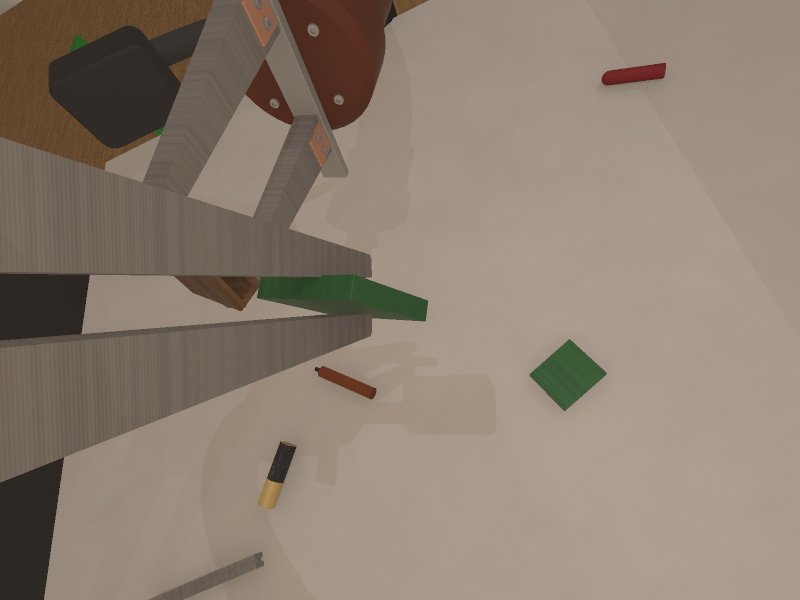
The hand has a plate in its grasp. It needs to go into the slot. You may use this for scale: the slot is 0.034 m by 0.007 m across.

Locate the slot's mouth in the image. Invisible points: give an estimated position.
(224, 267)
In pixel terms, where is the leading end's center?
(301, 298)
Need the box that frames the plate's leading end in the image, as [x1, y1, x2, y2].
[256, 276, 339, 316]
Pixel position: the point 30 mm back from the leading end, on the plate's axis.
(369, 300)
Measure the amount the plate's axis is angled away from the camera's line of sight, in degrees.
39°
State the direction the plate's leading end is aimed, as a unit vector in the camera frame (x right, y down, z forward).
[-0.79, -0.02, 0.61]
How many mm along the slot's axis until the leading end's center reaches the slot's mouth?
32.9 mm
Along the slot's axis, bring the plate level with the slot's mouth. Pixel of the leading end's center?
(229, 273)
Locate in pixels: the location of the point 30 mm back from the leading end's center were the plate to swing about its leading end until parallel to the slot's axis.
(380, 325)
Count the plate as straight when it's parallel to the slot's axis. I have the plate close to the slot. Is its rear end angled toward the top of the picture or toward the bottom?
Top
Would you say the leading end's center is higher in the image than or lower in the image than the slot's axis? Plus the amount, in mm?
Lower, 1.5 mm
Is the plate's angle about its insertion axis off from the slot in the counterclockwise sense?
Yes.
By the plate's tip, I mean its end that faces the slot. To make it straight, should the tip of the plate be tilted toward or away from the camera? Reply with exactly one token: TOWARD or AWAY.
TOWARD
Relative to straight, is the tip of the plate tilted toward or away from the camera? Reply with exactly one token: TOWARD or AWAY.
AWAY
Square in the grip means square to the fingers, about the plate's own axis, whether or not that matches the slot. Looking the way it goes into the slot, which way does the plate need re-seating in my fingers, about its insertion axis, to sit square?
Counterclockwise
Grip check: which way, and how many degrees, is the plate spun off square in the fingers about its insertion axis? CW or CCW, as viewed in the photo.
CW 13°
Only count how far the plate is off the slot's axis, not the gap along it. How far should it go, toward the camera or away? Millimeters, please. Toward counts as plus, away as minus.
+3.4 mm
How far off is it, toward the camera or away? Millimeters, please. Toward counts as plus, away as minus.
-3.4 mm
